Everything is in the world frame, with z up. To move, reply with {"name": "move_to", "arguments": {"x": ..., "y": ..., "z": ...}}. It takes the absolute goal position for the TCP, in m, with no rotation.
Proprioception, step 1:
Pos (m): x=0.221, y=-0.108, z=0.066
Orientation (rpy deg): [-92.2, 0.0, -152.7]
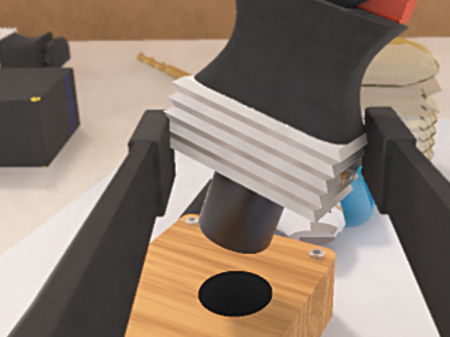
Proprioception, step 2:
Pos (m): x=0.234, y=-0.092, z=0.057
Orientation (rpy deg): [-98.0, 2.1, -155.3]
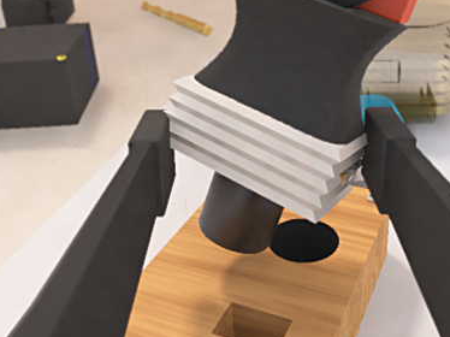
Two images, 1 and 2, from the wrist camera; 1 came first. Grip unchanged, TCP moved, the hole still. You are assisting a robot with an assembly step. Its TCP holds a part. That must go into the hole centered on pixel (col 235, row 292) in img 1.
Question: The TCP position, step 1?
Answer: x=0.221, y=-0.108, z=0.066

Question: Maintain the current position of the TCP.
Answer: {"name": "move_to", "arguments": {"x": 0.234, "y": -0.092, "z": 0.057}}
